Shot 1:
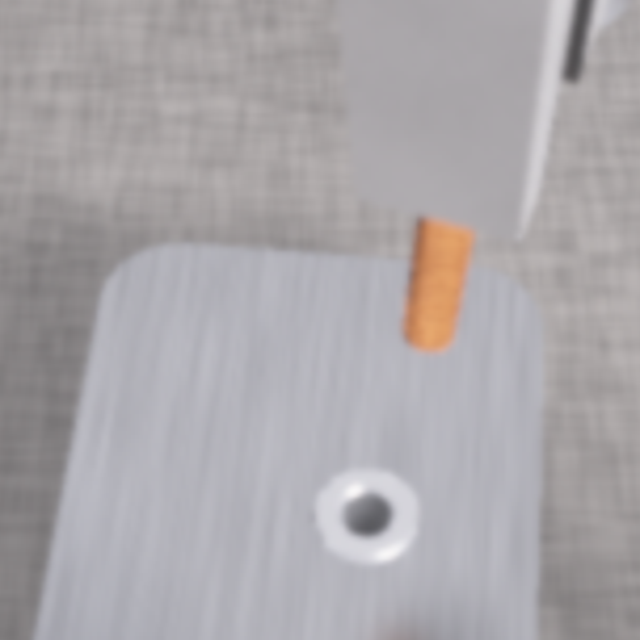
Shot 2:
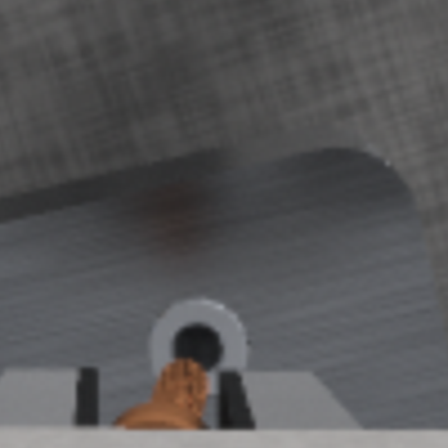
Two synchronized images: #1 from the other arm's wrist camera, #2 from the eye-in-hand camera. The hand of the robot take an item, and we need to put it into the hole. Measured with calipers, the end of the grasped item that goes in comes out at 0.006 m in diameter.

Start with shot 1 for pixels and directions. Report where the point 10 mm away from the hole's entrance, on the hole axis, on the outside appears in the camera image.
(369, 471)
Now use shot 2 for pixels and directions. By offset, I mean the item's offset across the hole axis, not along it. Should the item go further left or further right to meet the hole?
right
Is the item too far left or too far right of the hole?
left
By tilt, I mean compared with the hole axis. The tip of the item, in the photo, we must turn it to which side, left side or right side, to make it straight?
left
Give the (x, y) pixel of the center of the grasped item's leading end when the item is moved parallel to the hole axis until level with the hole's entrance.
(183, 311)
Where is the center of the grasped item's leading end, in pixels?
(183, 384)
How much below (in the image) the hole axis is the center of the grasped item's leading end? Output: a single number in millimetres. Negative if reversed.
-5.3
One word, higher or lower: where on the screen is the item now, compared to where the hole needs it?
higher
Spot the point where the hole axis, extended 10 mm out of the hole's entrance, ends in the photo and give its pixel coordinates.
(198, 368)
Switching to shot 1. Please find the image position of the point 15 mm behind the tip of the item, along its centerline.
(444, 232)
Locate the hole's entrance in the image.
(367, 512)
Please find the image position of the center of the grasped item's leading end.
(427, 333)
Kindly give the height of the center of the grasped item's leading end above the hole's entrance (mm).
37.5 mm
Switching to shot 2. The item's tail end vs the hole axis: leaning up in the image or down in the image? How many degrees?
up, 2°
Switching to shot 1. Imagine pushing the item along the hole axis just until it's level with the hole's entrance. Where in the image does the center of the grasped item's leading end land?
(409, 511)
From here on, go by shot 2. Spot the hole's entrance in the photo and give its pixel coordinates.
(197, 349)
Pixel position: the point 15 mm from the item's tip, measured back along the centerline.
(172, 418)
